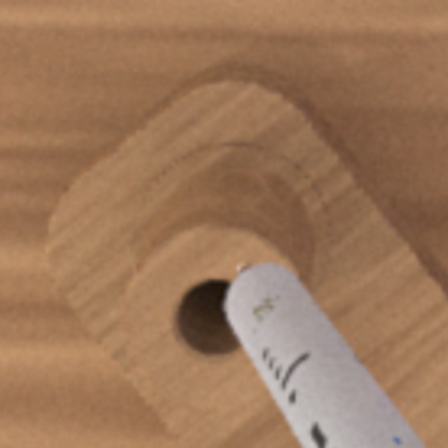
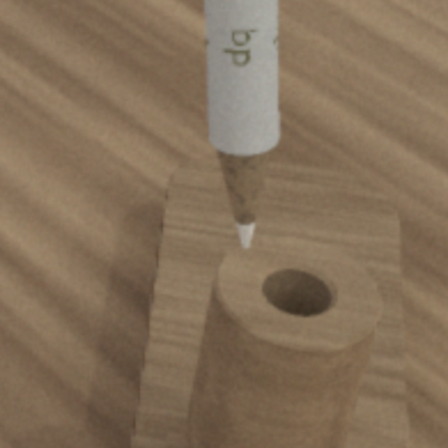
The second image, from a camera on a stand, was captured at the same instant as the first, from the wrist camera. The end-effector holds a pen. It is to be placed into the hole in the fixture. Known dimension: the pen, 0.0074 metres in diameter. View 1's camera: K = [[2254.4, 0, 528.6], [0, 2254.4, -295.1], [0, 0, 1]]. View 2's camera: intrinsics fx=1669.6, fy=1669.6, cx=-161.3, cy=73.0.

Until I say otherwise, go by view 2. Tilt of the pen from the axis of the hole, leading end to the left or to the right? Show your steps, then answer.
Leading end at [245, 246]
20 mm back along its center line: [242, 90]
If it were straight, that would be at [275, 104]
The difference has a component of 35.1 px to the left
At about 9.69 px/mm, that's 35.1 / 9.69 = 3.6 mm
Its back end leans asin(3.6 / 20) = 10° that way, so its leading end points to the right
Answer: Right
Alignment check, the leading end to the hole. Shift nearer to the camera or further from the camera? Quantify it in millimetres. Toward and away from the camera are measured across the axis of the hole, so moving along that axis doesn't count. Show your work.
View 2: leading end at [245, 246], hole at [297, 288]
View 1: leading end at [241, 268], hole at [215, 319]
Let g be the gap along the axis, d the offset away from view 2's camera, and s the offset to the right in view 2
s ≈ -6.6 mm
In view 2 it looks 3.2 mm out along the axis: 0.75 g + 0.66 d + 0.01 s = 3.2
In view 1 it looks 1.4 mm across the axis (right is positive): 0.7 d - 0.71 s = 1.4
Solving: g = 8.5 mm, d = -4.7 mm
Answer: 4.7 mm further
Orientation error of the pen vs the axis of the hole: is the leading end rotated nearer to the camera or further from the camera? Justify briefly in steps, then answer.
If it were straight, the pen would be seen about 50° from end-on
It's seen about 56° from end-on
Its back end leans 56 - 50 = 6° further from the camera, so its leading end points nearer to the camera
Answer: Nearer
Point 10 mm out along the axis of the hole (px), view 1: [209, 347]
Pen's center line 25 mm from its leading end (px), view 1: [285, 332]
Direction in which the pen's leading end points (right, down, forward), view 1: [-0.28, 0.01, 0.96]
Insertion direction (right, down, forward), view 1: [-0.08, -0.01, 1.00]
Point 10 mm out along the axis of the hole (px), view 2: [312, 224]
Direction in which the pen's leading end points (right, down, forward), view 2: [0.13, 0.88, 0.46]
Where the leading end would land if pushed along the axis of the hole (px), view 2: [234, 301]
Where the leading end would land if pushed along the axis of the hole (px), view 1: [246, 246]
